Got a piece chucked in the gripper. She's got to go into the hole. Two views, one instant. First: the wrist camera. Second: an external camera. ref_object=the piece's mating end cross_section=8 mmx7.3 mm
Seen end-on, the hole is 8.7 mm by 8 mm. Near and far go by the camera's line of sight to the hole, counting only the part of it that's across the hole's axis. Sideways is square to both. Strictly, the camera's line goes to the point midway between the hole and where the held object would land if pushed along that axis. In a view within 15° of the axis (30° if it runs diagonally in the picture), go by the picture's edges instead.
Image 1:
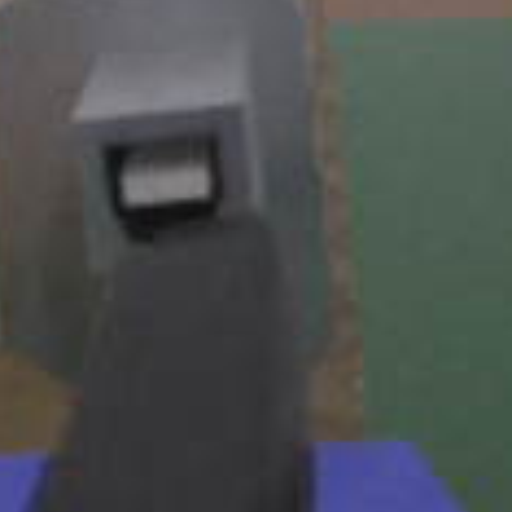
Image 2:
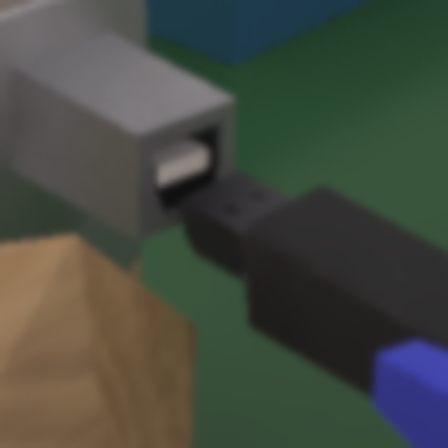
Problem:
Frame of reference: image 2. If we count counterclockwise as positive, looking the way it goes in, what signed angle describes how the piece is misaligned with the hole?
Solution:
6°
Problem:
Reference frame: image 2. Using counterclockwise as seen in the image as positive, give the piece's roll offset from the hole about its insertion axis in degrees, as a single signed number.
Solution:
6
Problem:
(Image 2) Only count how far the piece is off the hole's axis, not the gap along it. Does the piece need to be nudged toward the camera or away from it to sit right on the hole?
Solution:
Toward it
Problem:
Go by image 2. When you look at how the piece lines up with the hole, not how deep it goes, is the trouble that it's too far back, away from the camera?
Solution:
Yes
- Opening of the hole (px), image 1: [165, 189]
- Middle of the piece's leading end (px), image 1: [216, 263]
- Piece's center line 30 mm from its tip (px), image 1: [197, 437]
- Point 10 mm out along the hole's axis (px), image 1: [156, 233]
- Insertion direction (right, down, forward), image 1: [-0.07, -0.15, 0.99]
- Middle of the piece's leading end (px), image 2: [212, 213]
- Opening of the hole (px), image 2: [187, 169]
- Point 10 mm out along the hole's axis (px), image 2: [248, 203]
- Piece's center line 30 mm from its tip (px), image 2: [400, 319]
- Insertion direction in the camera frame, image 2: [-0.72, -0.26, 0.64]
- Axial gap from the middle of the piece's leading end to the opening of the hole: 0 mm
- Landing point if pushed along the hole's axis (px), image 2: [211, 213]
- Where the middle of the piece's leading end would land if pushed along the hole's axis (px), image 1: [217, 263]
